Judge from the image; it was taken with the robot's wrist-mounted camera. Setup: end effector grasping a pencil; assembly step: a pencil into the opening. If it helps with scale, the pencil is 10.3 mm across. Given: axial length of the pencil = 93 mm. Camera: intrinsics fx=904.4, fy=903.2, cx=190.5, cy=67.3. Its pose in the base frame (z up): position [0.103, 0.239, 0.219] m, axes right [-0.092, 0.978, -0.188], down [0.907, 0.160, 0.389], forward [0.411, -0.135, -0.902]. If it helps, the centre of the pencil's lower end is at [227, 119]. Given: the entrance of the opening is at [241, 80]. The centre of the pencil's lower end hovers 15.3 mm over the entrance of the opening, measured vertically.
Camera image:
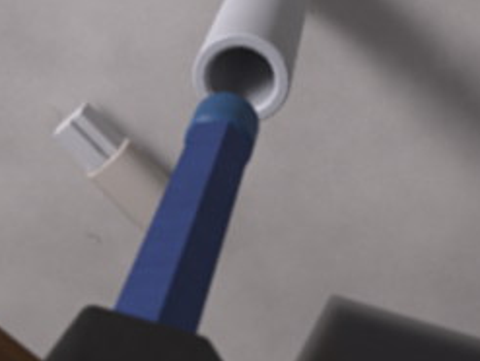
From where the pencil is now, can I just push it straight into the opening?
Yes. It's lined up and straight, so push it straight in.
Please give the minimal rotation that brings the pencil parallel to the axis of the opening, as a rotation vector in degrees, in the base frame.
[-1, 0, 0]
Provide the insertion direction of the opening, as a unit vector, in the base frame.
[0.00, 0.00, -1.00]
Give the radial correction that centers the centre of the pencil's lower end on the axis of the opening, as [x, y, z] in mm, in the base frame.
[0.0, 0.0, 0.0]
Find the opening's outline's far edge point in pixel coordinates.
[231, 108]
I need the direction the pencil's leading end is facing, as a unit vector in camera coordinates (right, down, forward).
[0.20, -0.39, 0.90]
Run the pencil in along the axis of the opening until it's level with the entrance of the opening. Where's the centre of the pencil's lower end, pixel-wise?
[241, 80]
